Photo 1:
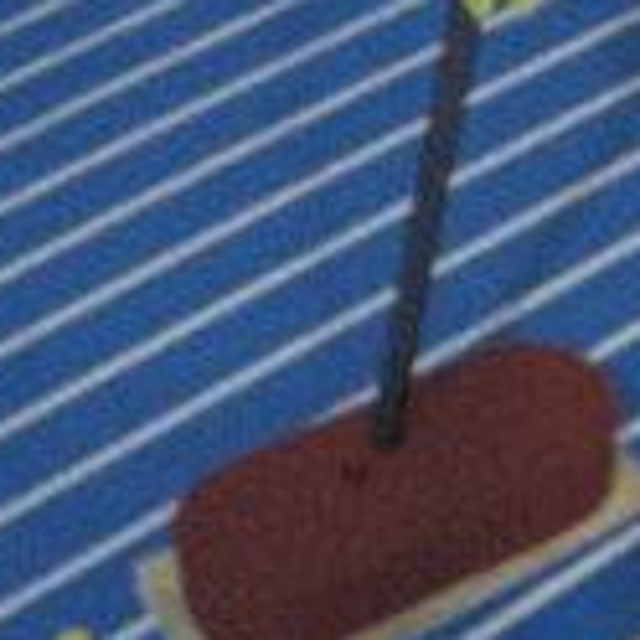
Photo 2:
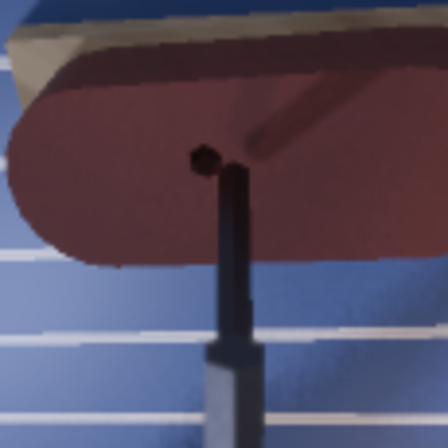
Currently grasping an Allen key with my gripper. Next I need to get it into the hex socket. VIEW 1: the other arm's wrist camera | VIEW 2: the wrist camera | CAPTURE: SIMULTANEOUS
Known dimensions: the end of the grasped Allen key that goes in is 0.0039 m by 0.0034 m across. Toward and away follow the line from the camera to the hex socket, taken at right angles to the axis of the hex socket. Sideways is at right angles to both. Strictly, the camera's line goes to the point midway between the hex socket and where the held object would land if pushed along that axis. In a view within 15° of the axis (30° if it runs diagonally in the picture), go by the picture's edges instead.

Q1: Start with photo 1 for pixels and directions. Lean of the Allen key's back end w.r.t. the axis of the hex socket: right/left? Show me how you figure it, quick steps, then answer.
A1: Tip at [383, 446]
50 mm back along its center line: [449, 102]
If it were straight, that would be at [363, 122]
The difference has a component of 87.2 px right
At about 9.2 px/mm, that's 87.2 / 9.2 = 9.5 mm
Its back end leans asin(9.5 / 50) = 11° that way, so its tip points left
Answer: right
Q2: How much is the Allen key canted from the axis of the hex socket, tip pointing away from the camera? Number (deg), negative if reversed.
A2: -5
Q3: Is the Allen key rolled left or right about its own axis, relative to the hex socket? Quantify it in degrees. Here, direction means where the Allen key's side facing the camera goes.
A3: Hard to tell from this view: probably between 24° left and 7° right. I'd look again from closer, or from another side.
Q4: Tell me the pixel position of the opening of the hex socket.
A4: [354, 470]
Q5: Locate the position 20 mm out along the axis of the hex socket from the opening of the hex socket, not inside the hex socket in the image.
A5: [345, 353]
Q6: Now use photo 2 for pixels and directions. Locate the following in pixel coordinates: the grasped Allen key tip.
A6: [234, 175]
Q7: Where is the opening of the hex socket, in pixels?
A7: [206, 161]
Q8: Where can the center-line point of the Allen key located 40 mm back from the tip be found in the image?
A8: [234, 378]
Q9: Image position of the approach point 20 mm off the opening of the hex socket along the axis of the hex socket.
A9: [163, 247]
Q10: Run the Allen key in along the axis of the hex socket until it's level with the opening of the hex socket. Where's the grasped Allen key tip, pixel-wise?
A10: [239, 164]
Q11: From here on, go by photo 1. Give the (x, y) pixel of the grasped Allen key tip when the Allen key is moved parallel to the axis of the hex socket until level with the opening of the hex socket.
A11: [384, 461]
